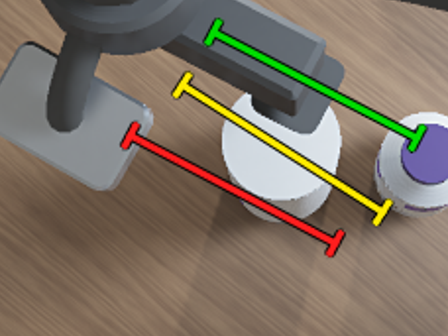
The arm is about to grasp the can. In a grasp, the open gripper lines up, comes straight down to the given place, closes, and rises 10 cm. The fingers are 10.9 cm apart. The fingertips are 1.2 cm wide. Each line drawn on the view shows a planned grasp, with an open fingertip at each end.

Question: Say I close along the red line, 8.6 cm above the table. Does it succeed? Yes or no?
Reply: No
